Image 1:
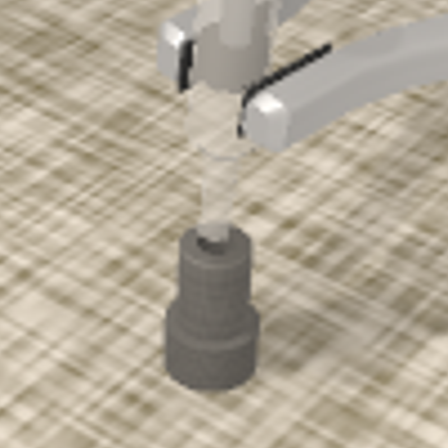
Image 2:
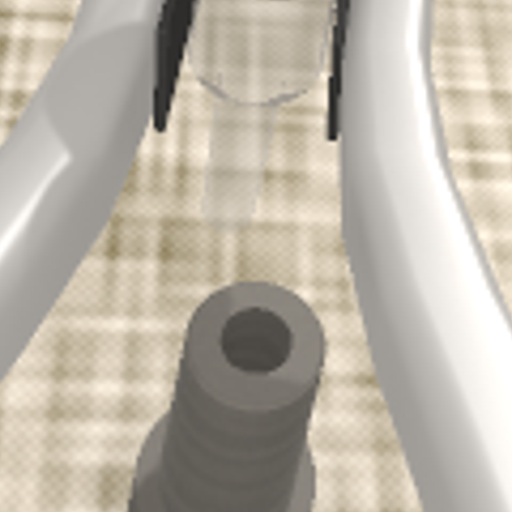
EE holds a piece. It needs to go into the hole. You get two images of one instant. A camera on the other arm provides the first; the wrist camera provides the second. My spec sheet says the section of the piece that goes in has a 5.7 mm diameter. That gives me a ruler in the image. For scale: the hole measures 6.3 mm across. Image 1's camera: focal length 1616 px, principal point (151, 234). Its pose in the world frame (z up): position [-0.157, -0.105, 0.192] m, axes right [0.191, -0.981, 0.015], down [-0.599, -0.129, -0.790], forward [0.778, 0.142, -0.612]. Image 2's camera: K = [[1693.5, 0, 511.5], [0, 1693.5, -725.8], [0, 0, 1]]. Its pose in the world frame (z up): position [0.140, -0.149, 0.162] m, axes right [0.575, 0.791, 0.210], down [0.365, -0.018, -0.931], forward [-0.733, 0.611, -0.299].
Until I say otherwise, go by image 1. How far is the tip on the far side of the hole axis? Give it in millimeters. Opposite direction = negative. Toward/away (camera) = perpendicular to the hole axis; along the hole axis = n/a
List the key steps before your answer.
Image 1: tip at (214, 232), hole at (216, 243)
Image 2: tip at (227, 210), hole at (256, 340)
Let g be the gap along the axis, d the offset away from image 1's camera, and s the offset to the right in image 1
s ≈ -0.4 mm
In image 1 it looks 1.7 mm out along the axis: 0.79 g + 0.62 d = 1.7
In image 2 it looks 9.1 mm out along the axis: 0.64 g - 0.53 d - 0.56 s = 9.1
Solving: g = 7.9 mm, d = -7.3 mm
So: -7.3

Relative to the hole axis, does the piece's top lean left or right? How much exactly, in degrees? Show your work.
Tip at (214, 232)
30 mm back along its center line: (231, 71)
If it were straight, that would be at (221, 72)
The difference has a component of 9.3 px right
At about 6.74 px/mm, that's 9.3 / 6.74 = 1.4 mm
Its top leans asin(1.4 / 30) = 3° that way, so its tip points left
So: 3 degrees right
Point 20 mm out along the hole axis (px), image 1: (221, 143)
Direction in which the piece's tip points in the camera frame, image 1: [-0.06, 0.80, 0.60]
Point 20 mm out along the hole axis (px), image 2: (295, 163)
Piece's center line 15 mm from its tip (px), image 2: (250, 82)
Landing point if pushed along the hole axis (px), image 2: (214, 276)
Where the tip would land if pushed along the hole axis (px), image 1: (212, 270)
